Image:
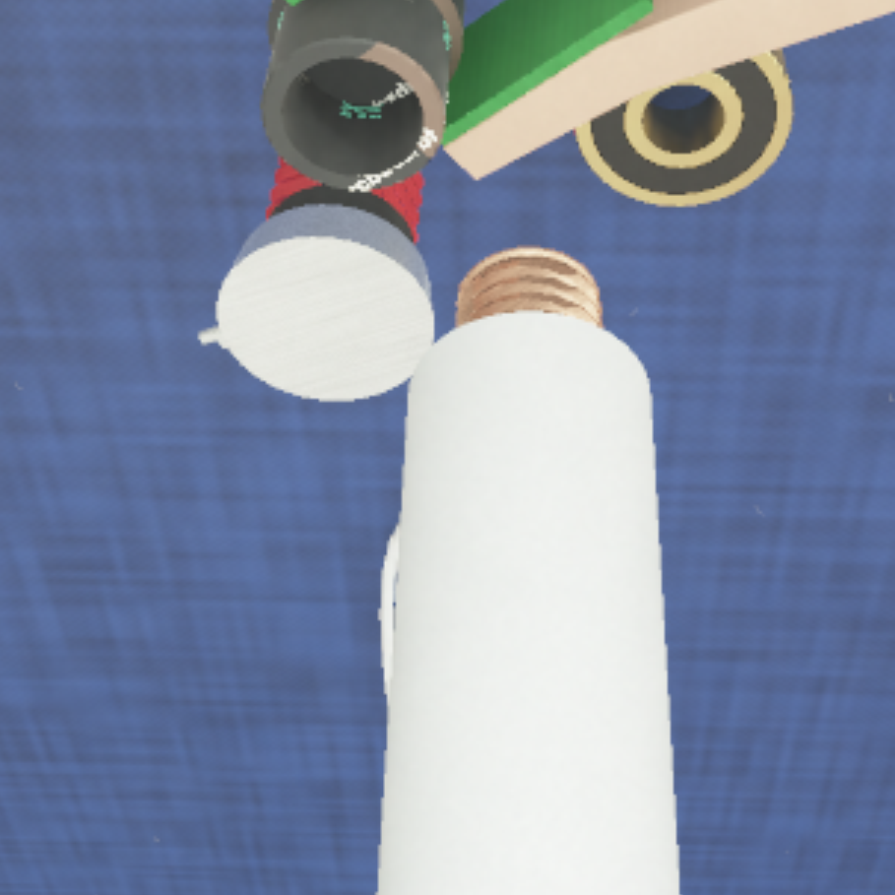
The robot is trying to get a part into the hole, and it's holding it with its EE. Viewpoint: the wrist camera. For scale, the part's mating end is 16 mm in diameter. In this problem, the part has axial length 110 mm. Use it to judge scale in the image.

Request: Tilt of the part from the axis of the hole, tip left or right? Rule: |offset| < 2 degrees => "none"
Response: none

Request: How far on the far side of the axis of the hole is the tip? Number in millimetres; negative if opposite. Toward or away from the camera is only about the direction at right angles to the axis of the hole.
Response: 2

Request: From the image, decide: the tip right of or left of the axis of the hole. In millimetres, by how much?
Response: 22 mm right

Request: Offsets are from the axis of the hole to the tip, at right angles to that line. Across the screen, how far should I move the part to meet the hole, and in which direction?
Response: 22 mm to the left
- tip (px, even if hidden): (529, 298)
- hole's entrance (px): (352, 118)
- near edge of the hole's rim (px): (354, 58)
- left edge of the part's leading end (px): (463, 292)
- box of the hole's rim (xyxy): [281, 57, 423, 176]
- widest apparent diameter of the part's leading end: 132 px
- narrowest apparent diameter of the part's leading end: 98 px
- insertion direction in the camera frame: [0.02, -0.67, 0.74]
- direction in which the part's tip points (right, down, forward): [0.02, -0.67, 0.74]
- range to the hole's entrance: 18.5 cm

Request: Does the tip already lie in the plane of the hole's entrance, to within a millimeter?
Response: no
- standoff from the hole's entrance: 29 mm
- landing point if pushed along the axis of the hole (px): (529, 143)
